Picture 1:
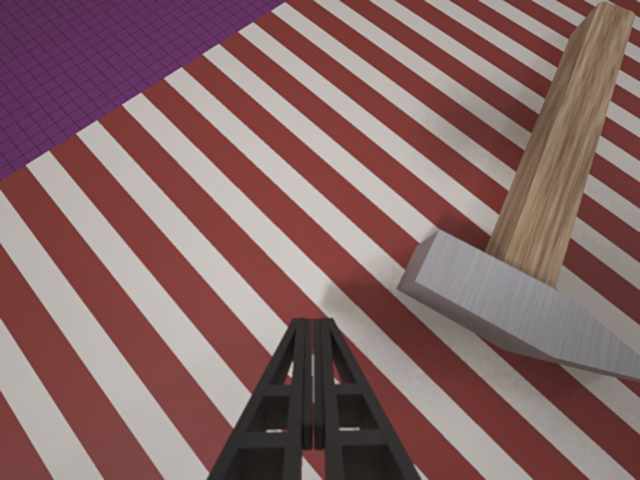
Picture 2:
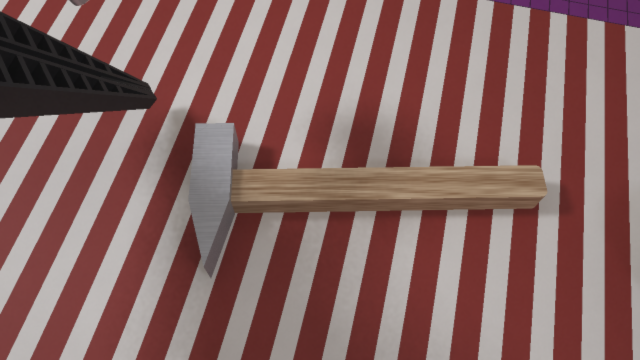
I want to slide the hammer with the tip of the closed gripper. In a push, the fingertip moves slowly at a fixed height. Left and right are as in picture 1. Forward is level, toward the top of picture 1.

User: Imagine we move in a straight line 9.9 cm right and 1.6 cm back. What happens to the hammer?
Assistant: It slides along with almost no turn.

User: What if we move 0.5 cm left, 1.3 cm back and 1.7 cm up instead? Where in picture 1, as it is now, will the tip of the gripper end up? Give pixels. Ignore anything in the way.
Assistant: (295, 376)

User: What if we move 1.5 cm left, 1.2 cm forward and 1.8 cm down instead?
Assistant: (278, 298)

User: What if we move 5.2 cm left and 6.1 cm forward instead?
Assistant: (189, 173)

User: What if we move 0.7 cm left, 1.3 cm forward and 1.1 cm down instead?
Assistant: (296, 293)
